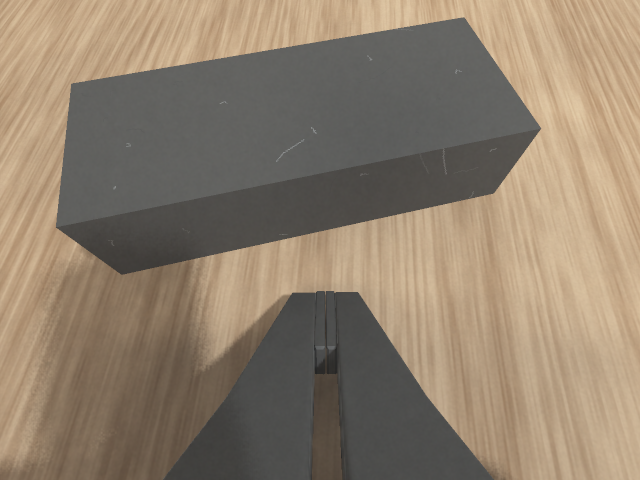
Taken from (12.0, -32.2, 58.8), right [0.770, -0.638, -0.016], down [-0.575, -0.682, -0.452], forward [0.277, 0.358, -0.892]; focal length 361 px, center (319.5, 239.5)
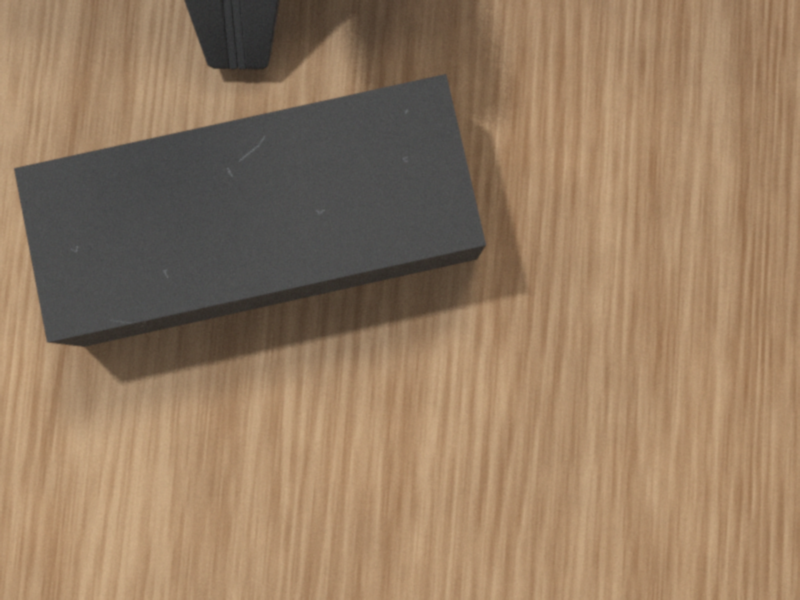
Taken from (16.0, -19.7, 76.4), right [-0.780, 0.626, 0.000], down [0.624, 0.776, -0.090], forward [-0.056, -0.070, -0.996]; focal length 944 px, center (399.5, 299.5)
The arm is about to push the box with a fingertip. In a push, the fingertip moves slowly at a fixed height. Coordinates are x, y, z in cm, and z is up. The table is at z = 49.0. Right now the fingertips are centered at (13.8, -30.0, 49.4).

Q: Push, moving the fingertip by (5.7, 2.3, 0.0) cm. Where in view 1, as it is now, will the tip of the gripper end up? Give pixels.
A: (413, 144)

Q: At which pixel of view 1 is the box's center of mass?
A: (297, 142)

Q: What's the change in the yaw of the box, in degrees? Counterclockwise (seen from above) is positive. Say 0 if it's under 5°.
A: 21

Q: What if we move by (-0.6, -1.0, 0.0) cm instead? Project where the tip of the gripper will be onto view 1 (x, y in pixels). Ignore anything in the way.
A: (331, 347)
